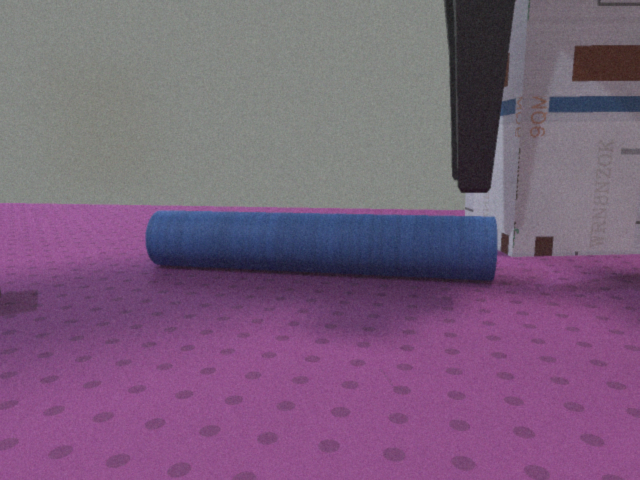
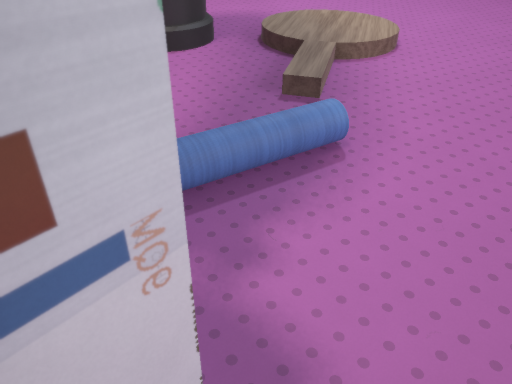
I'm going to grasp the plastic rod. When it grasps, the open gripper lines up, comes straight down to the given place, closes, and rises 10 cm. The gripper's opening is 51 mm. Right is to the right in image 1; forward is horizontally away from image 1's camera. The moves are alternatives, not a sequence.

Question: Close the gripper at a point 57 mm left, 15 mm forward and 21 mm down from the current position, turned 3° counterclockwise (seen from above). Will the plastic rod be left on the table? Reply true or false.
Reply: false

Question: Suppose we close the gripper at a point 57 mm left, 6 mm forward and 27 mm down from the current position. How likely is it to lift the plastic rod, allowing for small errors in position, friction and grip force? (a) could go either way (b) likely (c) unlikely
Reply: b

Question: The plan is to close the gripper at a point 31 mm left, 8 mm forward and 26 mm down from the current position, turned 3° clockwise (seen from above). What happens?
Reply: It's held firmly, and lifts cleanly.

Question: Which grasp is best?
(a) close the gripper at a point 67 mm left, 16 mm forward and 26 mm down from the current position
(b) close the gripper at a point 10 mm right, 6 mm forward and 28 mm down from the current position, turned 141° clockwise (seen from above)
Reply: (a)

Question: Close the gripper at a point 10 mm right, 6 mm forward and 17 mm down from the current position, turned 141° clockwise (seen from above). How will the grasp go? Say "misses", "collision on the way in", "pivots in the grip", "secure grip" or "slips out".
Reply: slips out

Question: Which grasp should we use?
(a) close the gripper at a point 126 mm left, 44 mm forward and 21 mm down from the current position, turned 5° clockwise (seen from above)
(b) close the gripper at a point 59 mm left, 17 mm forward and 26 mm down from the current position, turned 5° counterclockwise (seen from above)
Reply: (b)

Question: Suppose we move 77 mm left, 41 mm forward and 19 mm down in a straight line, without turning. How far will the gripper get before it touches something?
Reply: About 70 mm
